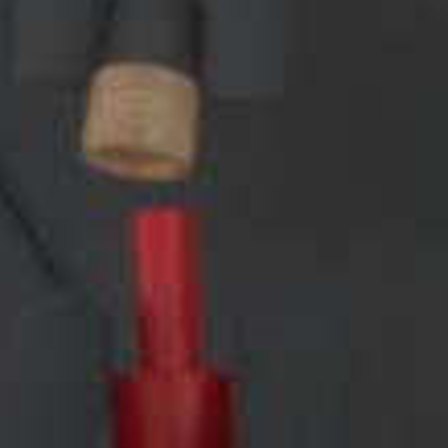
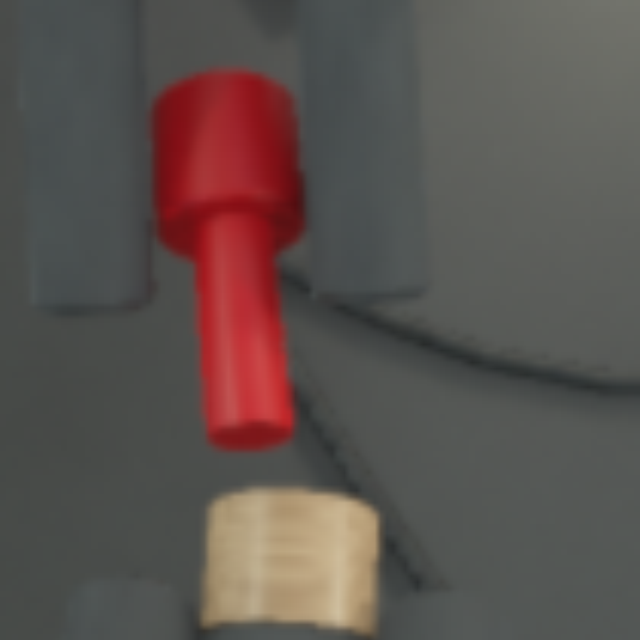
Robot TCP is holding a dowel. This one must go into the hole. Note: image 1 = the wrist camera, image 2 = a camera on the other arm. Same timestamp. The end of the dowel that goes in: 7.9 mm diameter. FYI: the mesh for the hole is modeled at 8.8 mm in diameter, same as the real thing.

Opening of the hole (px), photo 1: (136,162)
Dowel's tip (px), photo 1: (161,216)
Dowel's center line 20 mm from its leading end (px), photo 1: (168,364)
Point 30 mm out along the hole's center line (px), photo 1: (108,379)
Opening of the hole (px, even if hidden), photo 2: (293,514)
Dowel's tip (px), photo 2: (250,436)
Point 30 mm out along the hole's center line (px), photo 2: (309,221)
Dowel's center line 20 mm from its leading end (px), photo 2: (233,245)
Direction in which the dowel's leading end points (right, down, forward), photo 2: [0.13, 0.78, -0.61]
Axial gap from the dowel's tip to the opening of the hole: 7.3 mm
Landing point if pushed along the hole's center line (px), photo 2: (245,512)
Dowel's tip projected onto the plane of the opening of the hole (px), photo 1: (167,165)
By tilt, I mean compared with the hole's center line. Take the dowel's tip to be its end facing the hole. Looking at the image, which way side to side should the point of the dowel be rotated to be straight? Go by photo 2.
Left
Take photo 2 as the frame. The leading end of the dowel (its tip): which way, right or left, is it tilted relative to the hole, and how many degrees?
Right, 9°
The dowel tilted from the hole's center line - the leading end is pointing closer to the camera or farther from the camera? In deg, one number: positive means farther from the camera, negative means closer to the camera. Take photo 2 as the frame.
-1
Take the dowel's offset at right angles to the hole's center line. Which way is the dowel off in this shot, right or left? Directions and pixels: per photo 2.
It's off to the left.
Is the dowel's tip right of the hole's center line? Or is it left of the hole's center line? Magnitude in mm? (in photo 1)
4.3 mm right
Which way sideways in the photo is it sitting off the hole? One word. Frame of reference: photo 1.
right
